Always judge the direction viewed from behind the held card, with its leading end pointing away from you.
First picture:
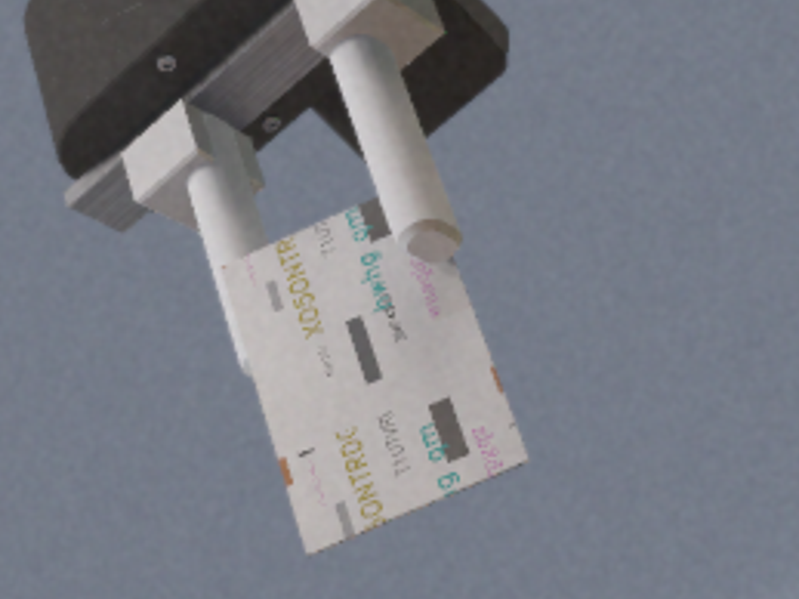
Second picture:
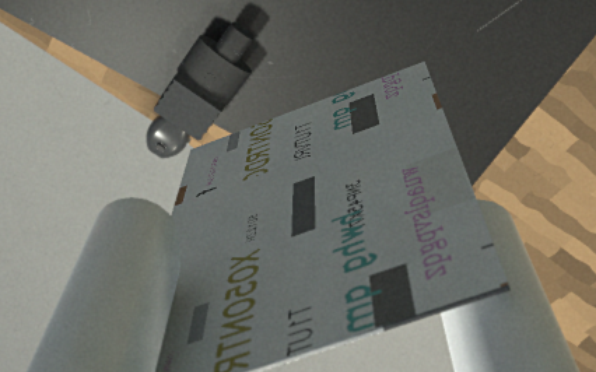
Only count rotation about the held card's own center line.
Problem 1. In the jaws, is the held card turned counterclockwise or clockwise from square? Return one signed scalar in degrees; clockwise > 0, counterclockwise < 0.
-22
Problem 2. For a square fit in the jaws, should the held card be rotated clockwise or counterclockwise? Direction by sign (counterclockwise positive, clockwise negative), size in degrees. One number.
-22
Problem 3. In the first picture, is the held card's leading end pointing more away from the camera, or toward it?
toward
